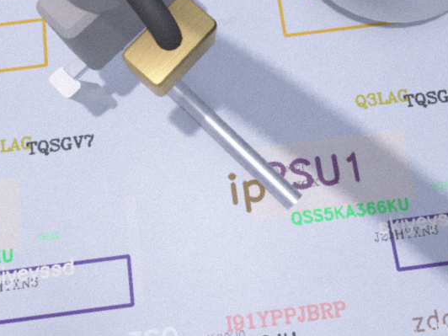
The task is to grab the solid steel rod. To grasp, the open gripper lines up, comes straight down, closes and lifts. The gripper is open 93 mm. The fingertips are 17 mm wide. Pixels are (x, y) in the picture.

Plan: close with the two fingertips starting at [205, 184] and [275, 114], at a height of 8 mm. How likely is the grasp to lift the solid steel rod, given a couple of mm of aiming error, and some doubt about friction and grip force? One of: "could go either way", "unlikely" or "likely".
likely
